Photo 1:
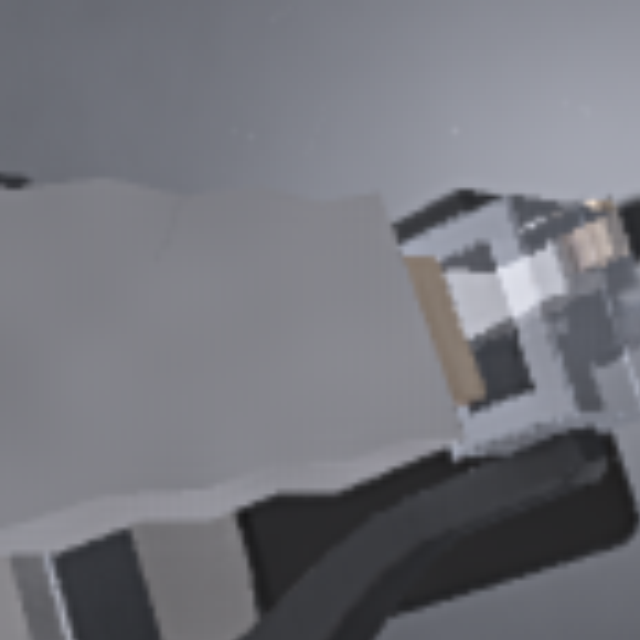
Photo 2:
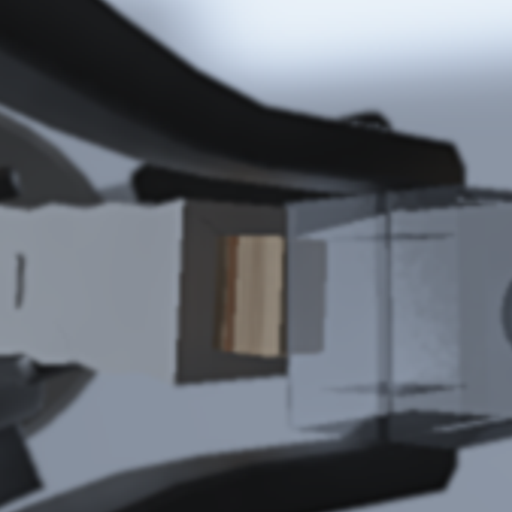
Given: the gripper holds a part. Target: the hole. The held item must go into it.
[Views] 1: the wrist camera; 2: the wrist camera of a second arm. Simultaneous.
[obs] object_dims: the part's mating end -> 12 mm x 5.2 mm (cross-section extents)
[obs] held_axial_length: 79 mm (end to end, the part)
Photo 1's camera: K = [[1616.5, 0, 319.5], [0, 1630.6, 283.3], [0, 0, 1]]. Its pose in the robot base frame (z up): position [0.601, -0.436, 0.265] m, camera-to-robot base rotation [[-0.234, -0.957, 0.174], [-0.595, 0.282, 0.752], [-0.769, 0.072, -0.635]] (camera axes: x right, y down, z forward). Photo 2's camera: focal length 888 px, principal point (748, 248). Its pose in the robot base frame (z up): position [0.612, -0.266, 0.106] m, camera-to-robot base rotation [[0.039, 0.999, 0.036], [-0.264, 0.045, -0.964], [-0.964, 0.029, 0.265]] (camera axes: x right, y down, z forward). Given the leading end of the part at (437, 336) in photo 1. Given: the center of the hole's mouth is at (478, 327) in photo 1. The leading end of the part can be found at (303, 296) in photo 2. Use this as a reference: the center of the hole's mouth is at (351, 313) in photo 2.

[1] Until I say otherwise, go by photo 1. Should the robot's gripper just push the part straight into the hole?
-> No. Tilt the part's tail end 3° toward the top of the picture, pivoting on its tip. Move the part 0.9 mm toward the top of the picture and 2.3 mm away from the viewer. Then slide it straight in.

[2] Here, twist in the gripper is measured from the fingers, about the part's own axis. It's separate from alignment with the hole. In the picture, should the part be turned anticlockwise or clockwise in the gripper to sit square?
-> clockwise

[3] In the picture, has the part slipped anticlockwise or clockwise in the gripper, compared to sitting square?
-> anticlockwise
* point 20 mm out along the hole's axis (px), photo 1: (350, 324)
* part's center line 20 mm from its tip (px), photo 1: (294, 349)
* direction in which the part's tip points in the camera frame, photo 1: [0.57, -0.02, 0.82]
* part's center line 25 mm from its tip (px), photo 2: (175, 288)
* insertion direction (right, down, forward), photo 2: [0.85, -0.04, -0.52]
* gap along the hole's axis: 10.6 mm
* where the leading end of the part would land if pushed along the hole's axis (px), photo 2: (368, 295)
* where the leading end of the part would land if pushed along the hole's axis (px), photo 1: (501, 337)
